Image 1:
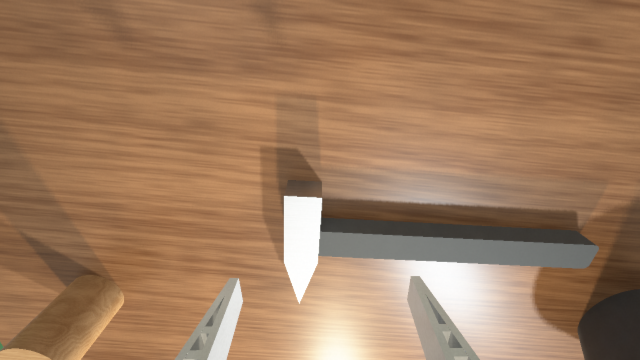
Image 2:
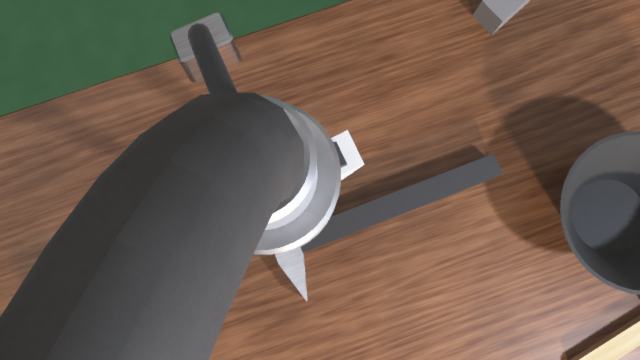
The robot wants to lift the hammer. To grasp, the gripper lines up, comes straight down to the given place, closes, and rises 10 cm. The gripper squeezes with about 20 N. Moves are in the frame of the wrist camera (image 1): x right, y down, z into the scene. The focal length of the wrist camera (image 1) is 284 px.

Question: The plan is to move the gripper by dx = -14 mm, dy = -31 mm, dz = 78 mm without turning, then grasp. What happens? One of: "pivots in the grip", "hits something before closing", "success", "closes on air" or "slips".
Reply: success

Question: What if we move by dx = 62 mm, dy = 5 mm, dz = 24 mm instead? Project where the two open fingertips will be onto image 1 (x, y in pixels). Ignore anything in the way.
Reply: (373, 281) and (514, 279)

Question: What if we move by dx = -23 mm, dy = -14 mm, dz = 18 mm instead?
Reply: (204, 247) and (350, 246)

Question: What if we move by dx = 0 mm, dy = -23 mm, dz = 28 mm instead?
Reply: (255, 225) and (392, 223)

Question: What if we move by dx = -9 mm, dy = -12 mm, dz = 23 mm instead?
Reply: (235, 249) and (377, 248)

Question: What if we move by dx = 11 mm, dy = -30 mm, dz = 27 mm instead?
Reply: (275, 212) and (413, 210)

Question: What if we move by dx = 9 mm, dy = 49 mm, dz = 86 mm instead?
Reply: (285, 310) and (383, 309)
